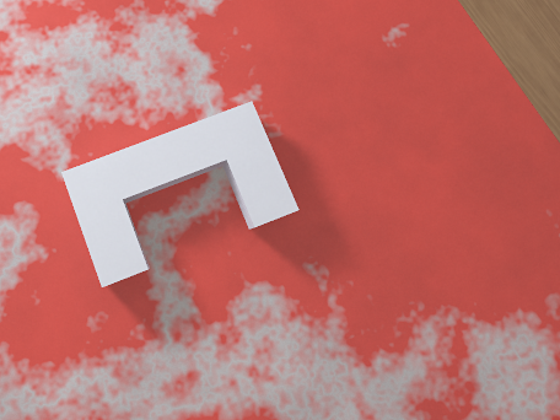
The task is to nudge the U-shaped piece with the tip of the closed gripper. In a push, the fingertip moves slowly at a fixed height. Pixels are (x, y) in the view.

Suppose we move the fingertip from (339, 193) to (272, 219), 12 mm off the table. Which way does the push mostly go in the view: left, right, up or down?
left

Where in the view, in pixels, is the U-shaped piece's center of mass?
(175, 182)

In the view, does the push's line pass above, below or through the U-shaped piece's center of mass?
Below it

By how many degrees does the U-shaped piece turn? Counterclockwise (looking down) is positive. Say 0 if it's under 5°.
-8
